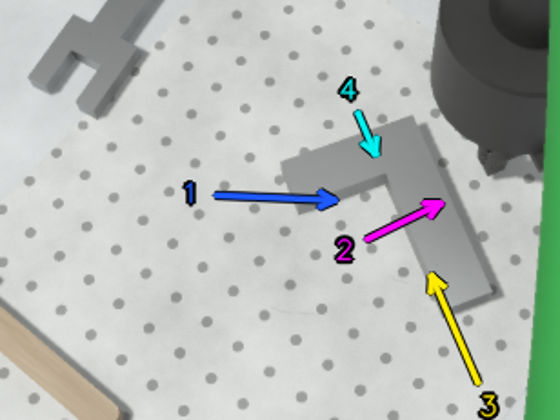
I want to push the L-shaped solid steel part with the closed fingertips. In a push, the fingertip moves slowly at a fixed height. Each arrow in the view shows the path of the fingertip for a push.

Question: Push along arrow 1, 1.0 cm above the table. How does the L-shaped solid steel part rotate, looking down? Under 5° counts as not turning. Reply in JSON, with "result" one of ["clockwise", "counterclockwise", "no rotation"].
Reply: {"result": "no rotation"}
